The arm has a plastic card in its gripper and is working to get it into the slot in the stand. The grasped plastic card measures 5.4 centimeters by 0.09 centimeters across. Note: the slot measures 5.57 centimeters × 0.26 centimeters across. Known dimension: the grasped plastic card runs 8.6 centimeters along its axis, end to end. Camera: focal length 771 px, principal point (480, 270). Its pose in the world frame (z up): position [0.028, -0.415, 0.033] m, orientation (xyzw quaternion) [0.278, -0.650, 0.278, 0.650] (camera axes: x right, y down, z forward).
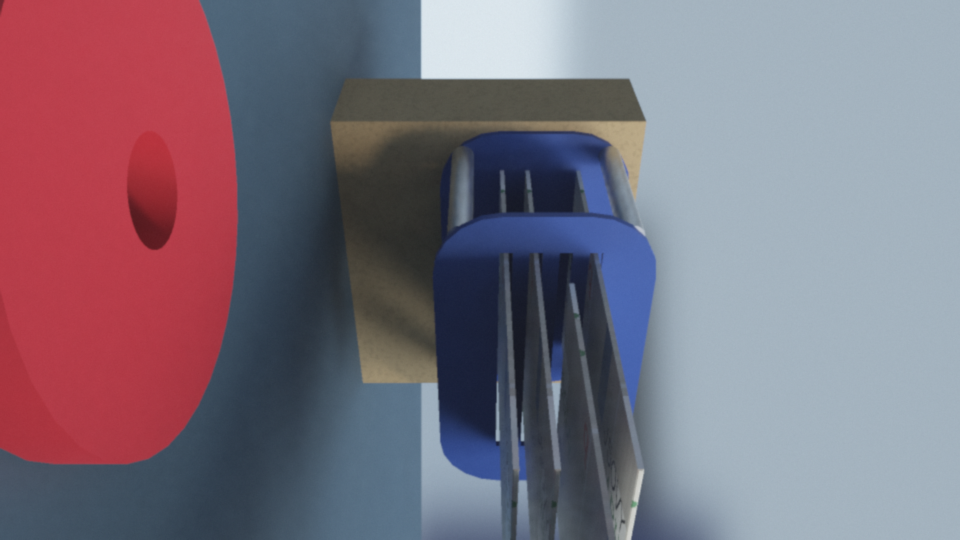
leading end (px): (562, 386)
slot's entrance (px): (557, 359)
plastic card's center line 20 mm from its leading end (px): (571, 463)
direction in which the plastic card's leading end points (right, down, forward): [0.00, -0.59, 0.81]
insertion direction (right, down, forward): [0.00, -0.59, 0.81]
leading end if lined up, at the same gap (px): (561, 385)
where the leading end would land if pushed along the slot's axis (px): (559, 360)
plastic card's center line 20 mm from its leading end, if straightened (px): (571, 463)
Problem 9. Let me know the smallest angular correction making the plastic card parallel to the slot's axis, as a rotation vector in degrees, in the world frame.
[0, 0, 0]
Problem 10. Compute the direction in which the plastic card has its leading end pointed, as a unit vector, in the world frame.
[-0.13, -0.99, 0.00]
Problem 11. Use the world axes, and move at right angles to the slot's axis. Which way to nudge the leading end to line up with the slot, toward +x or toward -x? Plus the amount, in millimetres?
0 mm
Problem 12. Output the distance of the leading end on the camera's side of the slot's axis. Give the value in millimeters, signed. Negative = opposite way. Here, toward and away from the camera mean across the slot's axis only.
-1
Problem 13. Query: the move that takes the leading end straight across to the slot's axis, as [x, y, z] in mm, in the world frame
[0.5, -0.1, -0.3]
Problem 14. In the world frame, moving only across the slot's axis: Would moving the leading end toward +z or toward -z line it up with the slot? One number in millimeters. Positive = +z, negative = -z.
0
